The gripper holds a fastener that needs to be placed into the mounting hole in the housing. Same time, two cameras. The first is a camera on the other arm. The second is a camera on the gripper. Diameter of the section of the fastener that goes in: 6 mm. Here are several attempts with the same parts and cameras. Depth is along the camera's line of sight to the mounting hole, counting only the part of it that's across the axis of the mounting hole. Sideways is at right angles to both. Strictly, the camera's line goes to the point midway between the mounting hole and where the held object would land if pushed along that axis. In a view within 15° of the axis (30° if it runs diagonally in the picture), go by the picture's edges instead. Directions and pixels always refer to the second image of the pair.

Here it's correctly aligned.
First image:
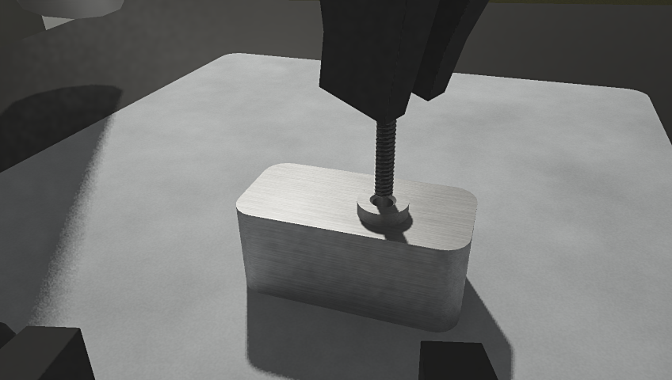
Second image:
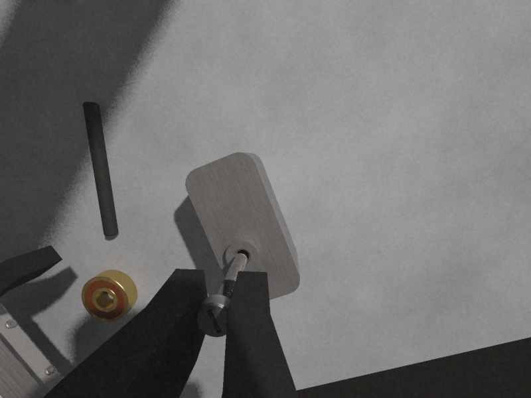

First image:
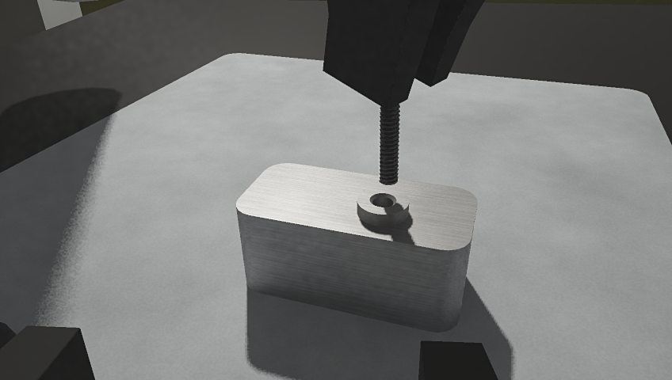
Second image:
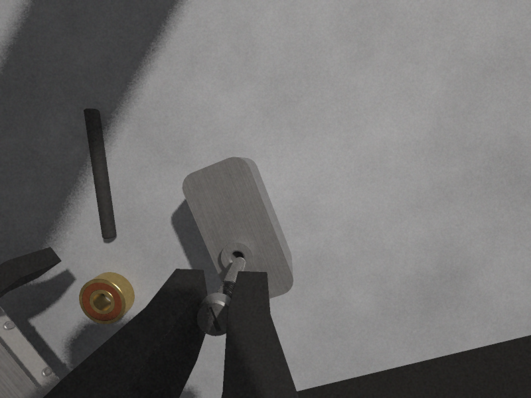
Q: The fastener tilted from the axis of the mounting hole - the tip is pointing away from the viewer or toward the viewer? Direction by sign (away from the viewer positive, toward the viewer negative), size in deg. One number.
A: 2.0
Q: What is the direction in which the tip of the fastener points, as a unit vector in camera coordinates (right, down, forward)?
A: [0.07, -0.12, 0.99]

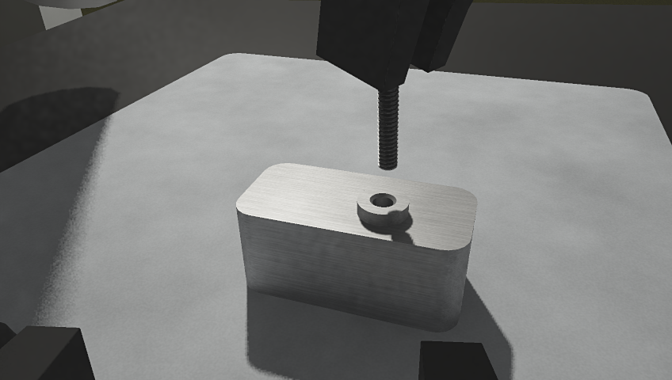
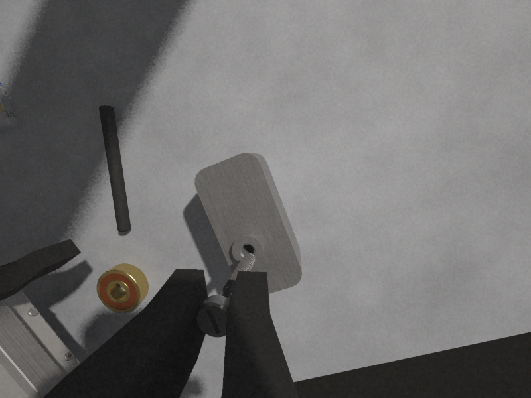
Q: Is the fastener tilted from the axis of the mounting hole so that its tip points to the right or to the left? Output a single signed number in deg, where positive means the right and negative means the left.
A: 3.6
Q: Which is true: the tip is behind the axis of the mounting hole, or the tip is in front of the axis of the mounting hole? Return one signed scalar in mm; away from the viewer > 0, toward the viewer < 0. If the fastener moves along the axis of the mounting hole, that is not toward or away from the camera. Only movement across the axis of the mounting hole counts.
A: -1.7
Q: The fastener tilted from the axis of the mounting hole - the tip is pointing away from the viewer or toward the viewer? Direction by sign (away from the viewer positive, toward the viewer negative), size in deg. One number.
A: -2.0
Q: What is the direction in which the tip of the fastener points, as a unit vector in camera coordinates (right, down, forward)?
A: [0.18, -0.18, 0.97]
